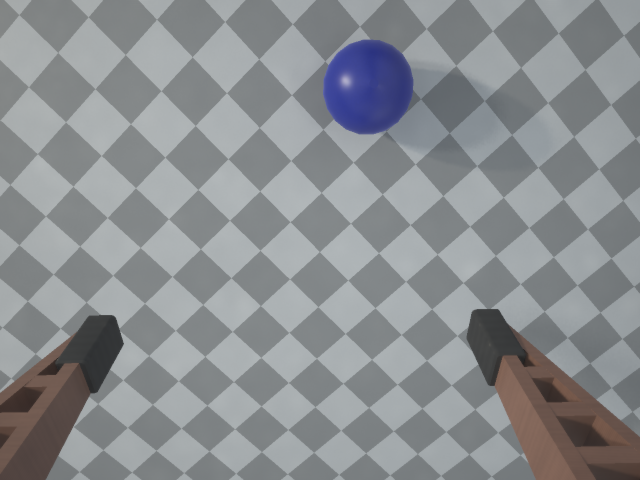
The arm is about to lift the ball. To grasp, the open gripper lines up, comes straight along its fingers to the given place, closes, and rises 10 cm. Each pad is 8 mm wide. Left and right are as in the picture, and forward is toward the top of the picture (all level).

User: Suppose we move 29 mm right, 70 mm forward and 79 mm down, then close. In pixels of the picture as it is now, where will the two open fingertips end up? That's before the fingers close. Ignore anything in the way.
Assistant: (252, 91) and (484, 89)

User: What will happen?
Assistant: It's held firmly, and lifts cleanly.

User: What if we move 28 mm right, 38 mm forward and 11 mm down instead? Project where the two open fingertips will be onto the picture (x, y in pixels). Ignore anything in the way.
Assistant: (221, 190) and (562, 186)

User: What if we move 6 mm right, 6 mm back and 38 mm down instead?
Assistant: (184, 299) and (446, 295)

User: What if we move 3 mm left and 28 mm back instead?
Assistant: (121, 415) and (450, 409)

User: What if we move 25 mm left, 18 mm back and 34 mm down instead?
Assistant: (98, 332) and (364, 328)
